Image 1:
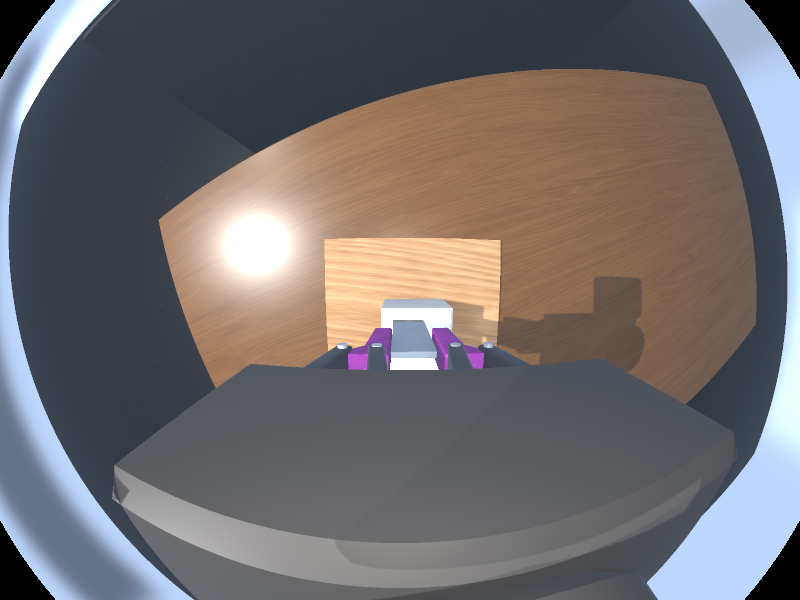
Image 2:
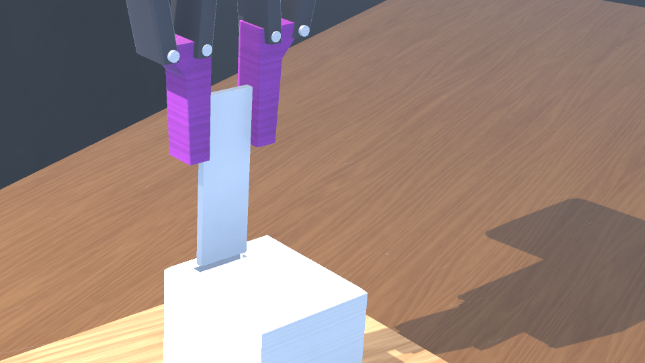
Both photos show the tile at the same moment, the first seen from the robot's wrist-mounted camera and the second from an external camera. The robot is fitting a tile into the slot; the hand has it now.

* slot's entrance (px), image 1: [408, 322]
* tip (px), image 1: [408, 323]
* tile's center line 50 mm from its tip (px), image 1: [411, 342]
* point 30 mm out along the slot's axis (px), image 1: [409, 332]
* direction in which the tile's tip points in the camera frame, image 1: [-0.01, -0.13, 0.99]
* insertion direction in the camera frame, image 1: [0.00, -0.13, 0.99]
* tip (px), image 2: [221, 257]
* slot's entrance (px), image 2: [220, 262]
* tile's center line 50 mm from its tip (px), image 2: [224, 147]
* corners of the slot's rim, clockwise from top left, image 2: [193, 268], [240, 252], [246, 256], [199, 272]
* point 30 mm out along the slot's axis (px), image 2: [222, 197]
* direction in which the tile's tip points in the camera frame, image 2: [-0.06, 0.92, 0.39]
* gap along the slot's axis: 2.2 mm
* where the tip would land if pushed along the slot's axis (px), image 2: [221, 262]
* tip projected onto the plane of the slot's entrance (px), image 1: [408, 323]
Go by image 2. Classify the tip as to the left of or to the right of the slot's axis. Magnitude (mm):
right, 0.5 mm
